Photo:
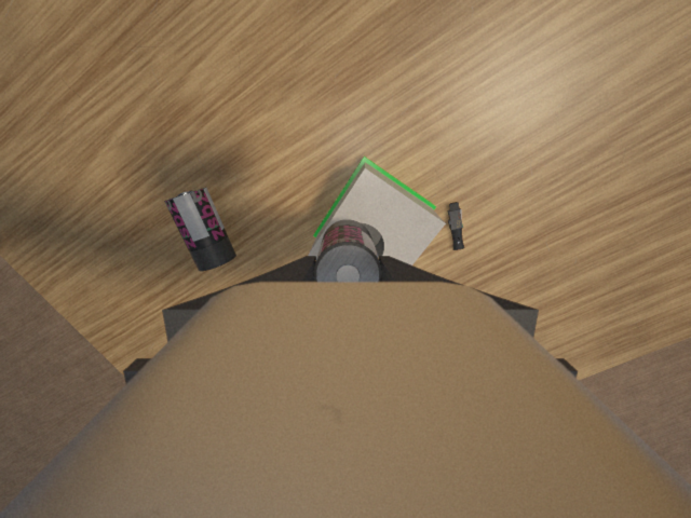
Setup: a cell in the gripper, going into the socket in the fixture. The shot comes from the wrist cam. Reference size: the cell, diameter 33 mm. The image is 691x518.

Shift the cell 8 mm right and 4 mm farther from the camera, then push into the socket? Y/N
No. Tilt the cell's tail end 3 degrees left and 5 degrees farther from the camera, pivoting on its tip. Then make that move, and push it straight in.

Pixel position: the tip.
[347, 244]

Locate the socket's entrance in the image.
[359, 246]

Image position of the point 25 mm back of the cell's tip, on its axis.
[347, 254]

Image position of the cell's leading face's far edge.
[345, 268]

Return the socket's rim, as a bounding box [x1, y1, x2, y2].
[335, 223, 384, 269]

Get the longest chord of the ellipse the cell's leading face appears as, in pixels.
50

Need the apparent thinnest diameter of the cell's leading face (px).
48

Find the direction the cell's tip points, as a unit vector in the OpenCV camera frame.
[0.00, -0.29, 0.96]

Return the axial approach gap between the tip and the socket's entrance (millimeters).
8

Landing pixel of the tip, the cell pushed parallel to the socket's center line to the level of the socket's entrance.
[347, 240]

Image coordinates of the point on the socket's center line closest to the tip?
[359, 250]
